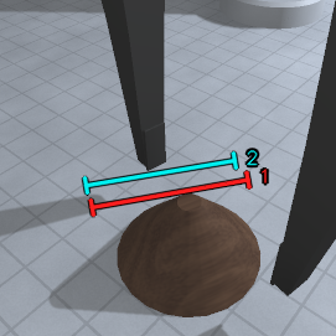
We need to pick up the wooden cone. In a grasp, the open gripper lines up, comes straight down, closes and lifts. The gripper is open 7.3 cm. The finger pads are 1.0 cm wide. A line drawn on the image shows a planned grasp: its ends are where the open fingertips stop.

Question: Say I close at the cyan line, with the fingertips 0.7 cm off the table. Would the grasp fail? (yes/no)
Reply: yes
